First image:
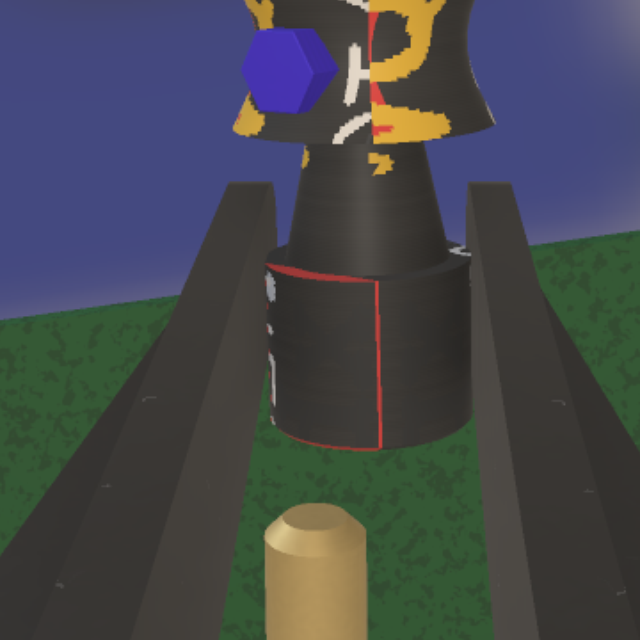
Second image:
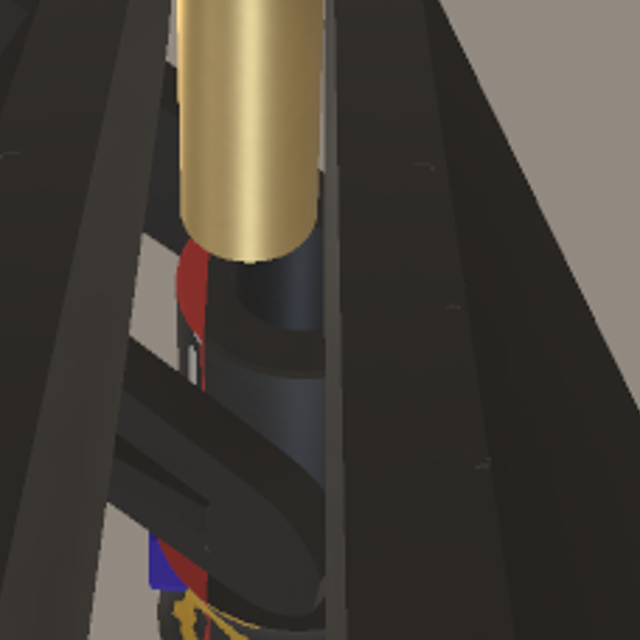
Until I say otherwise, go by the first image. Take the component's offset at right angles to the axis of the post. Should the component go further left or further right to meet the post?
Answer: left

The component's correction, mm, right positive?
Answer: -4 mm

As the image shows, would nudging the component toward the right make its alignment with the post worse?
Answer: Yes
